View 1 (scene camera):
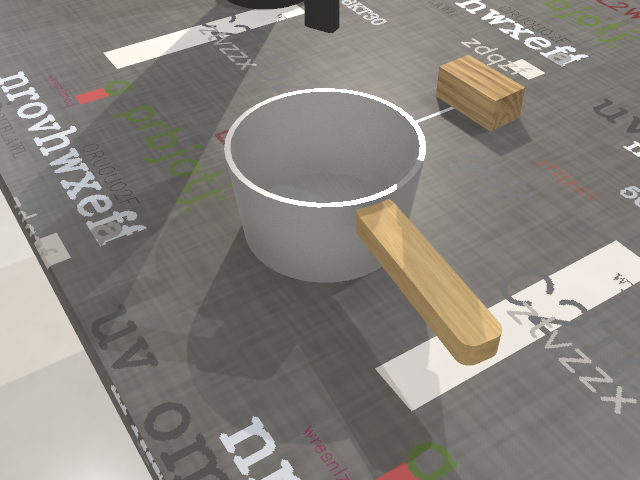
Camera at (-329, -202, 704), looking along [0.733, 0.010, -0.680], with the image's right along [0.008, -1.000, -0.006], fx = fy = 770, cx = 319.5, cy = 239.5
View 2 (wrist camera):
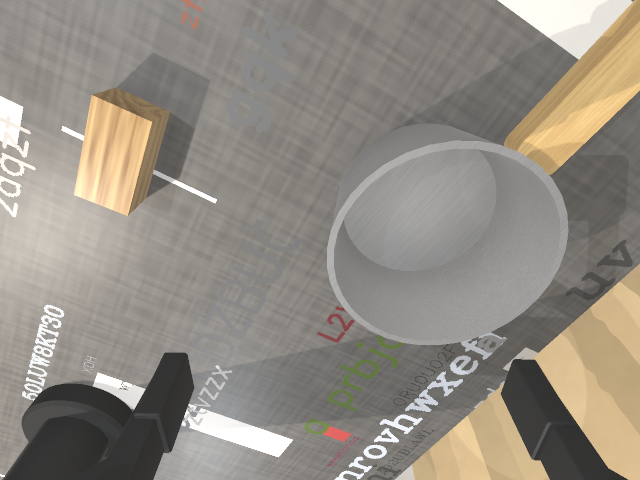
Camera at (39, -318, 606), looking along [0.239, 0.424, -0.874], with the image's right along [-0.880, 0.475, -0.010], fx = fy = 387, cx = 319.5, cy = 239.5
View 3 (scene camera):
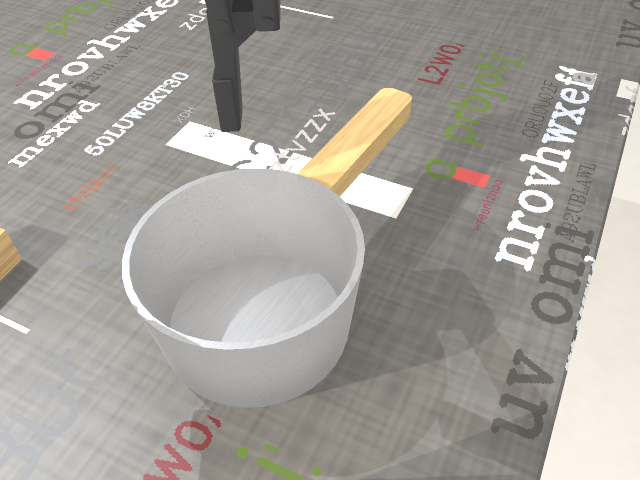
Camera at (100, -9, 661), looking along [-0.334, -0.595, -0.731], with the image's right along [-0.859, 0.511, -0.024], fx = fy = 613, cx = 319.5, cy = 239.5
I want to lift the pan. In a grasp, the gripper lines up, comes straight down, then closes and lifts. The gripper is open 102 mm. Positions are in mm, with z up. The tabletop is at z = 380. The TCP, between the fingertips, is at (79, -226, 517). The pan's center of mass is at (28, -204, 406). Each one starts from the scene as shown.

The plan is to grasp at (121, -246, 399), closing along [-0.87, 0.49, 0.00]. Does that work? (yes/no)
yes

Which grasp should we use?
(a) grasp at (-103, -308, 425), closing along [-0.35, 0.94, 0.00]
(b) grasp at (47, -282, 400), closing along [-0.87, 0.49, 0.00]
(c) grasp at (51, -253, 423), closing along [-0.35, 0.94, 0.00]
(c)

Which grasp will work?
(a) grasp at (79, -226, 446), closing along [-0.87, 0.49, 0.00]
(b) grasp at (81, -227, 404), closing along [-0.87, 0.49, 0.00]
(b)

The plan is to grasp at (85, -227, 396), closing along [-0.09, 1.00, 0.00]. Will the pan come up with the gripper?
No.

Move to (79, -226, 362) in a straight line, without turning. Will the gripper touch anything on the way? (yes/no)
yes

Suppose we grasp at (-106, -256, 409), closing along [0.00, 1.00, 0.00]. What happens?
It swings in the fingers, since they grip too far from its center of mass.

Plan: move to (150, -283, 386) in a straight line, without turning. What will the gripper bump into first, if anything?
The pan

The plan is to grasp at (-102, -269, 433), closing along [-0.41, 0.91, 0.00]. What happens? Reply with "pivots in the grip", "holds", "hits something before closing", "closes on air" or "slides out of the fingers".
pivots in the grip
